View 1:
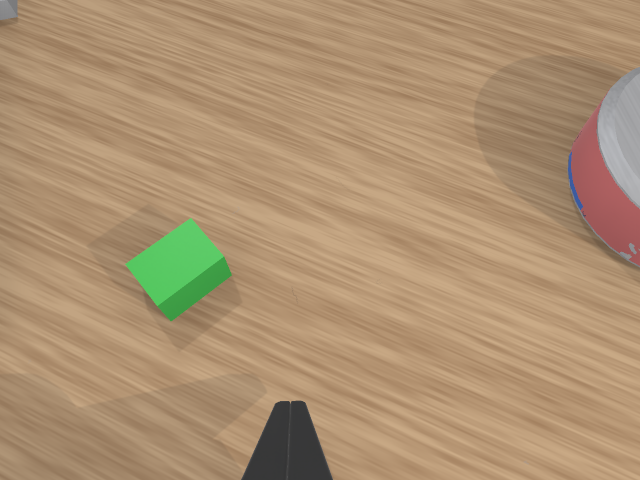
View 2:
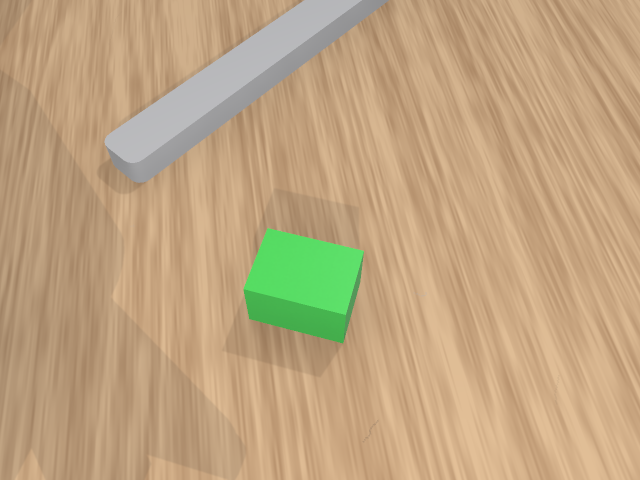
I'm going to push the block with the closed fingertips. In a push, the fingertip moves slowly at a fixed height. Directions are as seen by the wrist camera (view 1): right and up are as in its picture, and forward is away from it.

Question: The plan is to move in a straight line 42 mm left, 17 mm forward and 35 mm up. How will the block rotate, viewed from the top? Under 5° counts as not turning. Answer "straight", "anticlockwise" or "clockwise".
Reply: clockwise
